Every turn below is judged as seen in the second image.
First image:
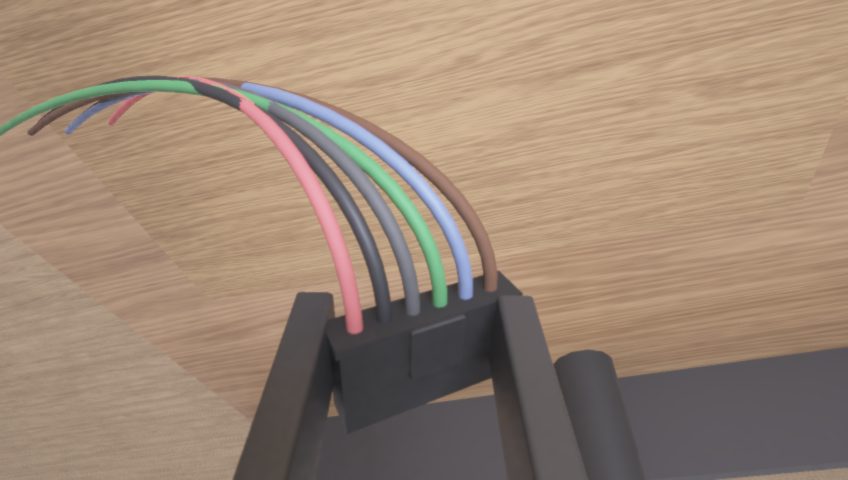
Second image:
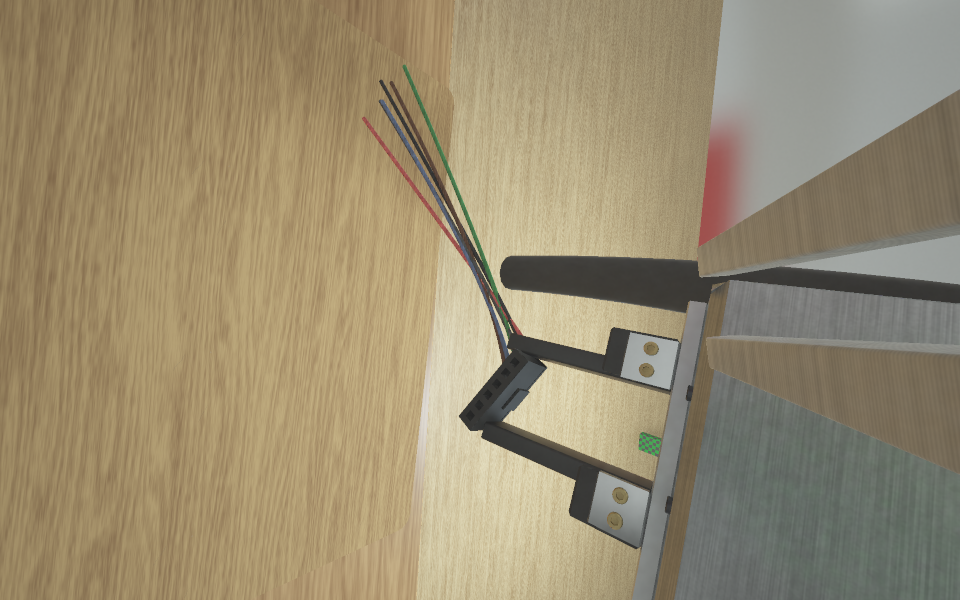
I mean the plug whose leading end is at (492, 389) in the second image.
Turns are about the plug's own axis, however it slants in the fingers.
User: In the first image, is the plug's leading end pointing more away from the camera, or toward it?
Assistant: away
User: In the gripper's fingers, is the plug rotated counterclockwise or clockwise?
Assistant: clockwise
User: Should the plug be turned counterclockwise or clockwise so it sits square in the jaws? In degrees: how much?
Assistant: 26 degrees counterclockwise
